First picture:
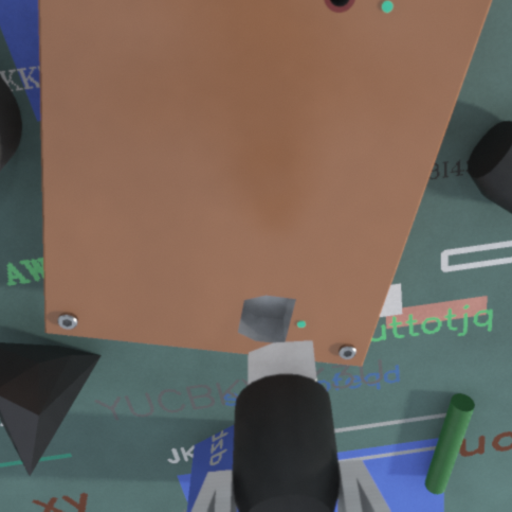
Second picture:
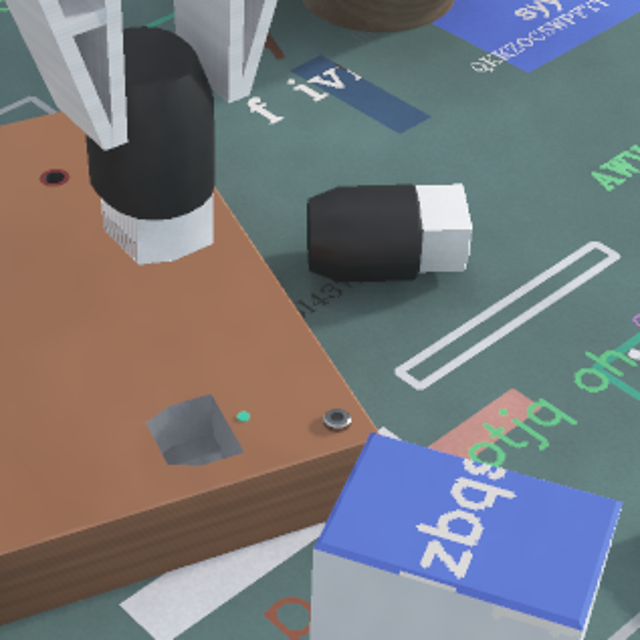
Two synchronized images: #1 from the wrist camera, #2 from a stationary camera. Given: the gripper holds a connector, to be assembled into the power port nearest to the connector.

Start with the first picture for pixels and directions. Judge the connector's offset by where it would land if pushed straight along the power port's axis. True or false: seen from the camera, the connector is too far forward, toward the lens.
True

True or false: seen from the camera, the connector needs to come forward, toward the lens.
False

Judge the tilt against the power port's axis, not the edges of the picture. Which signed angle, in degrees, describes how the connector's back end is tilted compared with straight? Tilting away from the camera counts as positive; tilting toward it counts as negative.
+1.9°

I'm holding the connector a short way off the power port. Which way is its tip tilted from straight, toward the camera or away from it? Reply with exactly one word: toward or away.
toward

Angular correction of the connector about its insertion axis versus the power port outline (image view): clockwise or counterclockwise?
clockwise

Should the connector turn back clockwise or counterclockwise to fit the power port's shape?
clockwise

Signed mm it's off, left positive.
-3.1 mm

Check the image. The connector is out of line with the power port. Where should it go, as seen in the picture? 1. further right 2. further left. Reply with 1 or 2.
2
